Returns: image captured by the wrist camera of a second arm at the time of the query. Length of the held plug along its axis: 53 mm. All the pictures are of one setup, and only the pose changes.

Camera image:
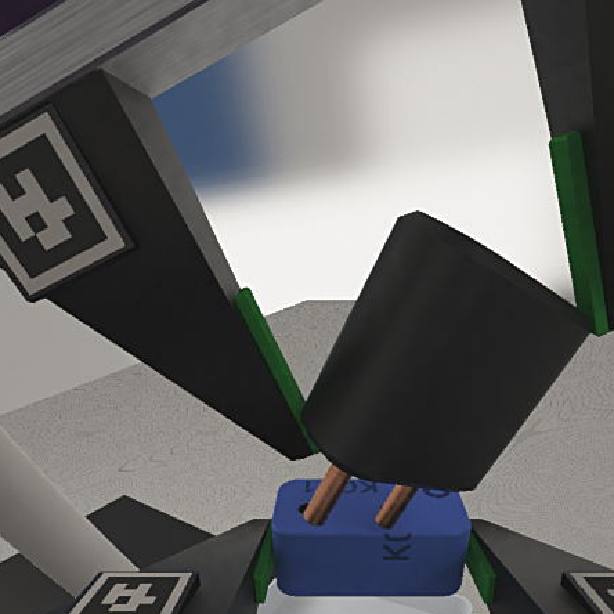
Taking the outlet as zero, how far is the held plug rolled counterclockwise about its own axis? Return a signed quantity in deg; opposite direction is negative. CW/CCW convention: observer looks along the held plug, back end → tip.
+32

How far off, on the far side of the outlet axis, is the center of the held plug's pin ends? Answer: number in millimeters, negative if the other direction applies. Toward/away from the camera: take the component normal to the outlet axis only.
-13.5

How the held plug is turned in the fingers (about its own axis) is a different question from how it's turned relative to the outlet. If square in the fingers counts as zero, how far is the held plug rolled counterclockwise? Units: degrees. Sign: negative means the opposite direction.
+28

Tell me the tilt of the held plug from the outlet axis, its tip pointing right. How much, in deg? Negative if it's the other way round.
-27

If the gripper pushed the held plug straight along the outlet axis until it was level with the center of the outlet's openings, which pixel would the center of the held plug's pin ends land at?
[349, 543]

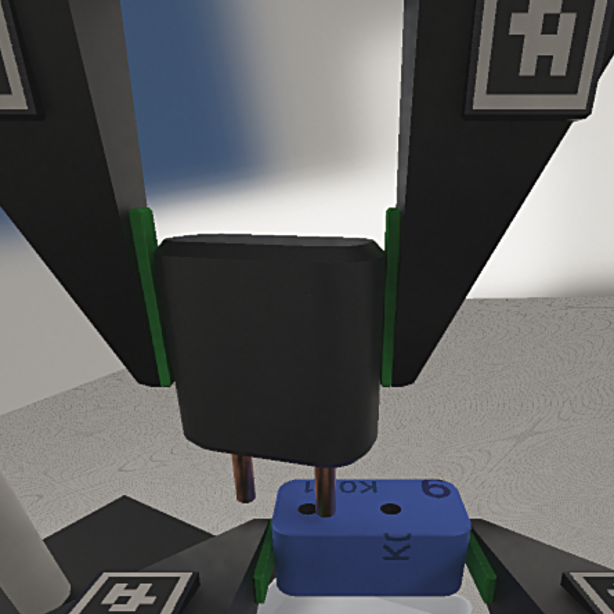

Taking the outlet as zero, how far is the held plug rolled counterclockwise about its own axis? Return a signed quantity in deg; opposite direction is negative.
-18

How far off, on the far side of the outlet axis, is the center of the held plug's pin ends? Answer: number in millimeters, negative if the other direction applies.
-2.5

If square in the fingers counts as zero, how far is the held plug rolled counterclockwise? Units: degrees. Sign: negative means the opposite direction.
-18

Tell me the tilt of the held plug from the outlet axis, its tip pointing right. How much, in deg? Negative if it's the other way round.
0

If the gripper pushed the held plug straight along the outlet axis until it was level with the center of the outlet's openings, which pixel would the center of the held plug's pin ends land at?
[285, 516]

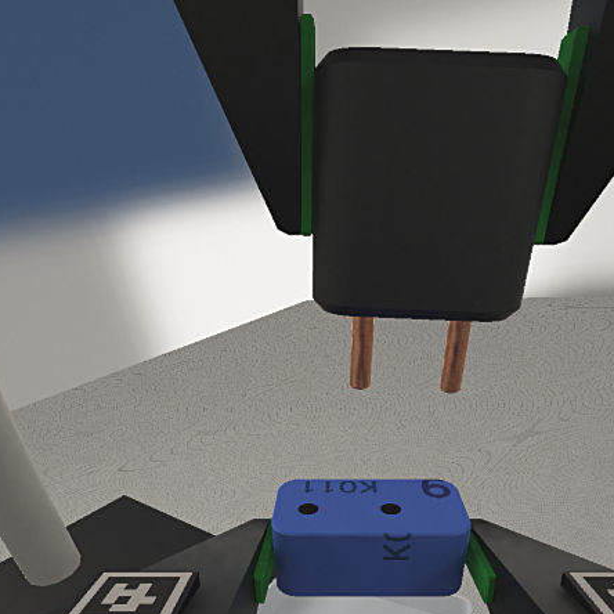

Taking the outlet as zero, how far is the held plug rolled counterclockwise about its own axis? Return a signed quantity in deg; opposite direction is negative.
-2

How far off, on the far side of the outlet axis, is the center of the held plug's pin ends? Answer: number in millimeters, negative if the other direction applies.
+6.0

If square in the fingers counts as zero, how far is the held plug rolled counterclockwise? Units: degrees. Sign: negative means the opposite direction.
-2

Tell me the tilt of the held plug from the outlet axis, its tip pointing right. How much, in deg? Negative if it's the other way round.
-2

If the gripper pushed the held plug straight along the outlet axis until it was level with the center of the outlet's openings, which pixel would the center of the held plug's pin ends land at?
[397, 497]

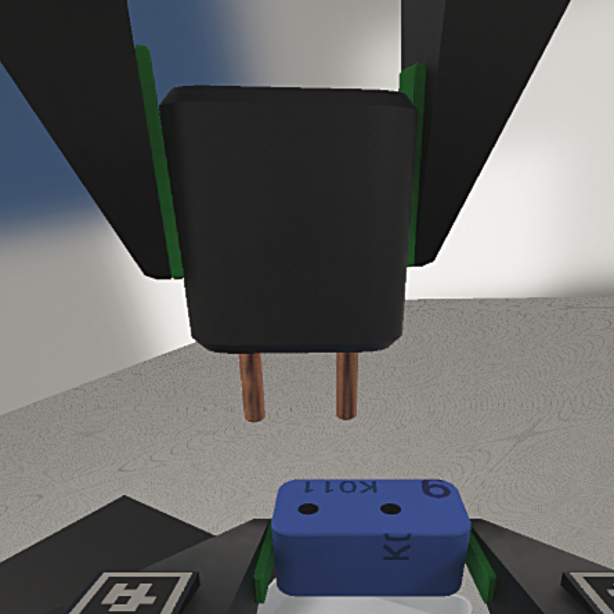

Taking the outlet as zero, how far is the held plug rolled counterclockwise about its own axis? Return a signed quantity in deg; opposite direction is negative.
+4

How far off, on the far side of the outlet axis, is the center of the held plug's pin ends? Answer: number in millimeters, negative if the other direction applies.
+0.9

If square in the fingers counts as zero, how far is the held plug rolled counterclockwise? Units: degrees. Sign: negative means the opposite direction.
-14

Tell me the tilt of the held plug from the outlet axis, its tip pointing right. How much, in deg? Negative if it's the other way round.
0

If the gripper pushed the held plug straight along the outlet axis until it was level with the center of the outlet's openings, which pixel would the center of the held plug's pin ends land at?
[304, 507]

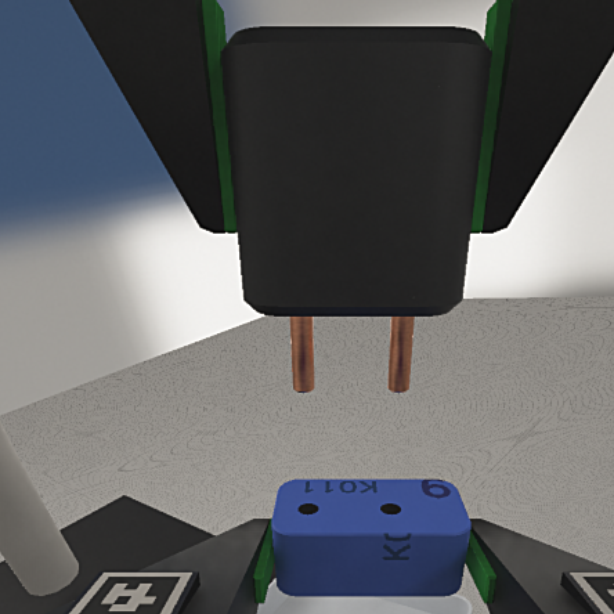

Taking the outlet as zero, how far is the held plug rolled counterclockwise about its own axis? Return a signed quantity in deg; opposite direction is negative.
0

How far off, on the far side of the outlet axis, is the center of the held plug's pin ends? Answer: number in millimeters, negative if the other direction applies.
0.0

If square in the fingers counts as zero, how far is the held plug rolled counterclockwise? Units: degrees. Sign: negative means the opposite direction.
0

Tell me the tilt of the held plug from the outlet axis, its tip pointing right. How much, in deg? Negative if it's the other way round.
0

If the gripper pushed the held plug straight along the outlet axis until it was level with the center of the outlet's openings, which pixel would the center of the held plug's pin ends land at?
[349, 508]

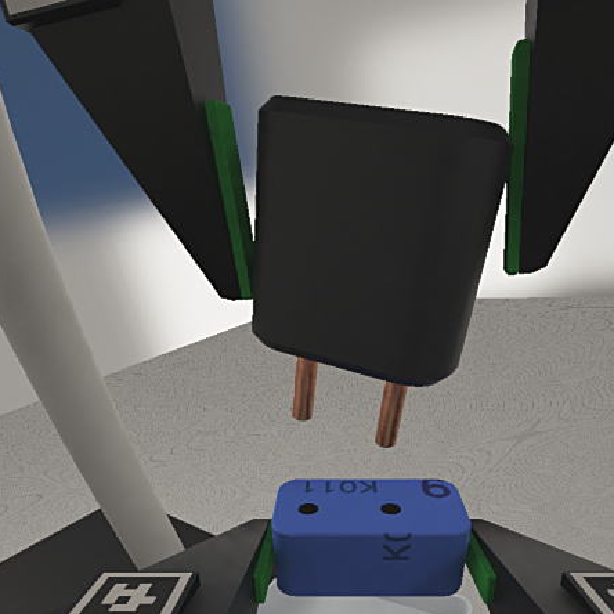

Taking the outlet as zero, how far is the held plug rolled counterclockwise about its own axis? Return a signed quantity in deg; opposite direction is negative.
-24

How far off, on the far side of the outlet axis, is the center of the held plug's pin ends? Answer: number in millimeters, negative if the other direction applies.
-1.2

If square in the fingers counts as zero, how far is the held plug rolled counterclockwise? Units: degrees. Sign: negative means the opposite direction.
-13

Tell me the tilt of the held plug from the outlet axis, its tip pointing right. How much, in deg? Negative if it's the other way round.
-7

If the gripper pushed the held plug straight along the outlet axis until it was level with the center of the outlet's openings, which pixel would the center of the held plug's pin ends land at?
[342, 511]

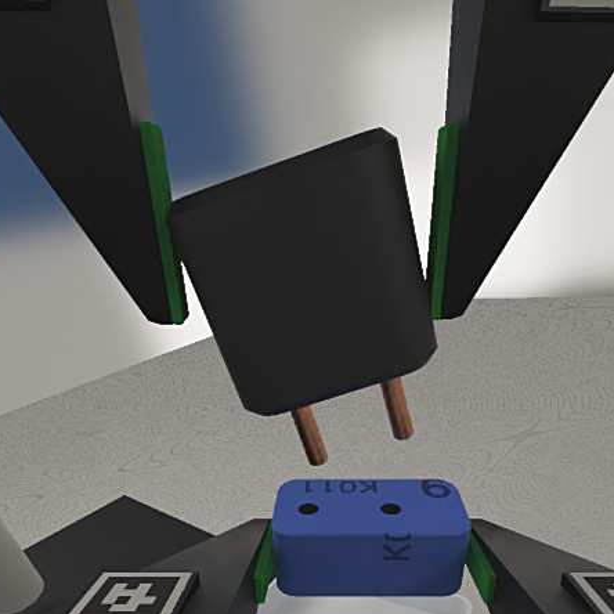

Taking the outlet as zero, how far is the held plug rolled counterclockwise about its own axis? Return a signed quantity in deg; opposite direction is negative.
+4

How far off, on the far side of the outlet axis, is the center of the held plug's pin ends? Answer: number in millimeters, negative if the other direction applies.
+0.1

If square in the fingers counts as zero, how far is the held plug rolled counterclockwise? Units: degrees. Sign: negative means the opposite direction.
0

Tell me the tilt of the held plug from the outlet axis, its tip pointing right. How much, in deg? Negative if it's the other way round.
+17

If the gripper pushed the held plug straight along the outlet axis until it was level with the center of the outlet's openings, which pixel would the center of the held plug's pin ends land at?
[360, 508]

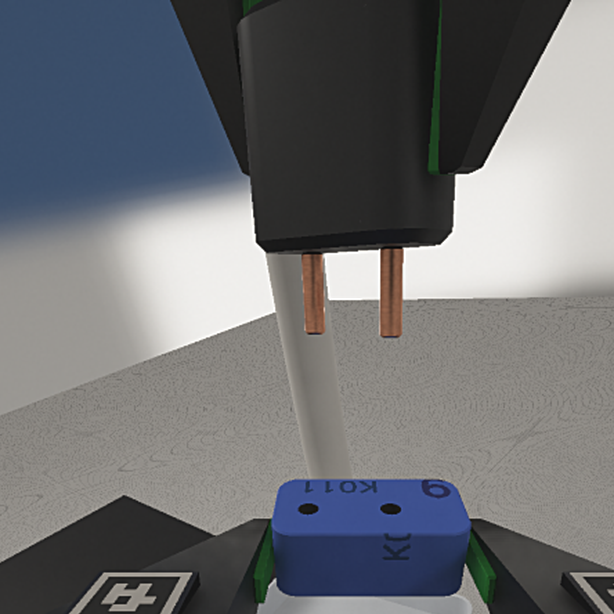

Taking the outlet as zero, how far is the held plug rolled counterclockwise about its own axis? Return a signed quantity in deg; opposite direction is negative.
-36

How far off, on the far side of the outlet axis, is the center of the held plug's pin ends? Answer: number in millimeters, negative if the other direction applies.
+8.4

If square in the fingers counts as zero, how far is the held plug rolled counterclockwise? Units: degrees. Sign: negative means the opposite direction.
+7

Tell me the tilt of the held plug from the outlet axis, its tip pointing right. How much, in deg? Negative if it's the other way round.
+2

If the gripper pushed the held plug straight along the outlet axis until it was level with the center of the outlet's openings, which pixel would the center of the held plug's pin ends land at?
[349, 490]
